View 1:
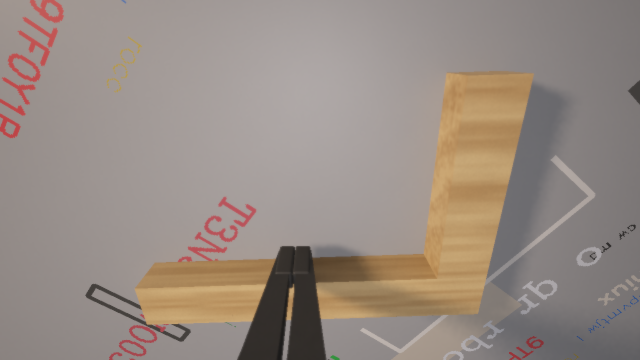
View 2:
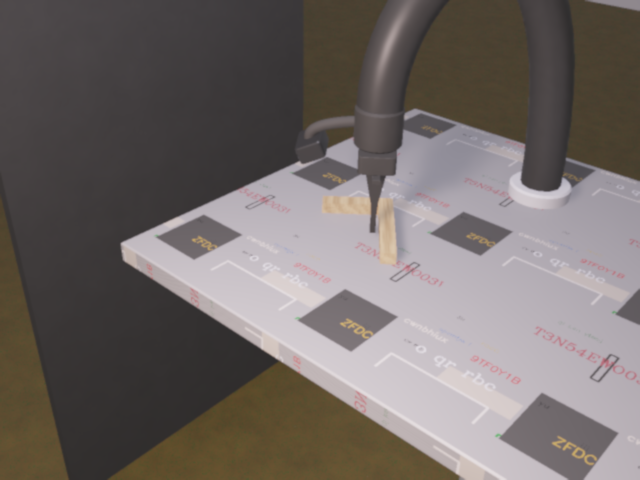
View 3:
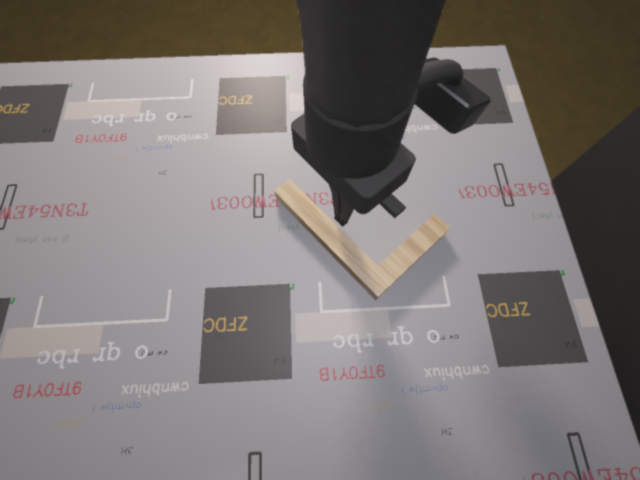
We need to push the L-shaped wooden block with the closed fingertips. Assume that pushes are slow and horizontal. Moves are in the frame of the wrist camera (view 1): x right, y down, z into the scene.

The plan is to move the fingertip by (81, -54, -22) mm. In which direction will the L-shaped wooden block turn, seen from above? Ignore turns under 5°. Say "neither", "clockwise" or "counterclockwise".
clockwise

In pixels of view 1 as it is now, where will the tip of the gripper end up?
(517, 116)

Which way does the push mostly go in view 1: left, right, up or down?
right

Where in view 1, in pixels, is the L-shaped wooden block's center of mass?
(361, 253)

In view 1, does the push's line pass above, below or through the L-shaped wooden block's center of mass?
Above it
